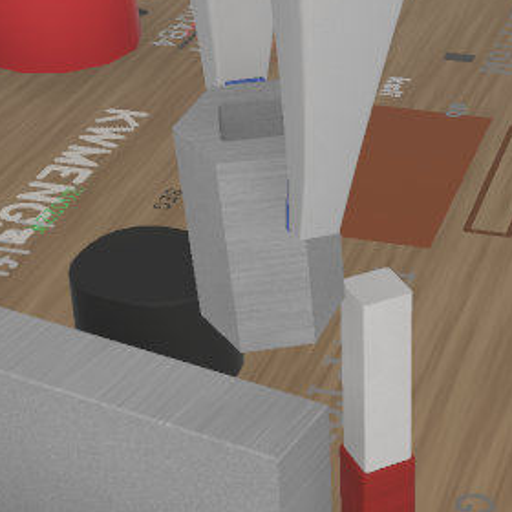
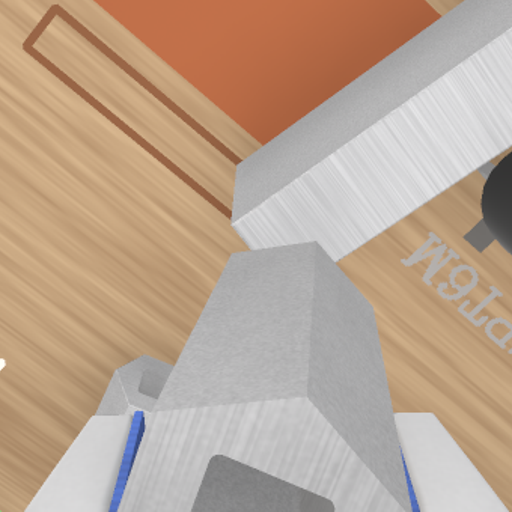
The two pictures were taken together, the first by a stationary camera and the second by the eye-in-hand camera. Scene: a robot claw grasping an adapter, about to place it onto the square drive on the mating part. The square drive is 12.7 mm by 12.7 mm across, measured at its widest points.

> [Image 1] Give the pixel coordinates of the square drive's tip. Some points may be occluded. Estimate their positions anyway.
[375, 286]

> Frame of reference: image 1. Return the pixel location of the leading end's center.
[273, 306]

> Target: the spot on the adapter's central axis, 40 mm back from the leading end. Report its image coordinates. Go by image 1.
[256, 159]

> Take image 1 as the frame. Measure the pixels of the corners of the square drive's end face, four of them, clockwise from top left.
[338, 280], [387, 266], [413, 292], [363, 306]

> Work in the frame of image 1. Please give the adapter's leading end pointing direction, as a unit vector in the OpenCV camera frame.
[0.00, 0.79, 0.61]

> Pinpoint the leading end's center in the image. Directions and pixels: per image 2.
[287, 316]

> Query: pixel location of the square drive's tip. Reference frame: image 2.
[291, 423]

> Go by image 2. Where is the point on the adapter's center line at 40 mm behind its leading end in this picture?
[264, 463]

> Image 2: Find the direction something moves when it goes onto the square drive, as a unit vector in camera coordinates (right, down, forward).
[0.02, -0.24, 0.97]

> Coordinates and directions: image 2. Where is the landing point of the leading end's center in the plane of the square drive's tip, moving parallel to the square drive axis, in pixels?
[286, 309]

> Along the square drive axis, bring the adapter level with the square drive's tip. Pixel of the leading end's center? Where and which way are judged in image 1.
[274, 316]

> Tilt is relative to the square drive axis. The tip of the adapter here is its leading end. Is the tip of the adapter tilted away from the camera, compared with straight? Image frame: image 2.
Yes

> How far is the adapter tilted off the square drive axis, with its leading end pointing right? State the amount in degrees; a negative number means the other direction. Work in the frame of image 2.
7

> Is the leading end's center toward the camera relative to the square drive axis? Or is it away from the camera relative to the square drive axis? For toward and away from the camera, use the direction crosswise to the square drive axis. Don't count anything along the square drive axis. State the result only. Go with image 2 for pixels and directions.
toward

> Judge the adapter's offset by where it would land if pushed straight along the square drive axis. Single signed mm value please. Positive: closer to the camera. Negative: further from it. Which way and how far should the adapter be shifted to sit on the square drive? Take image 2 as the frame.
-25.5

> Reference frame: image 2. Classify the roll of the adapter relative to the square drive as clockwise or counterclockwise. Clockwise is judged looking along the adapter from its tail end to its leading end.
clockwise

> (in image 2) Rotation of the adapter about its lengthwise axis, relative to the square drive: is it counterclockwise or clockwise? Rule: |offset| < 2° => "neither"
clockwise
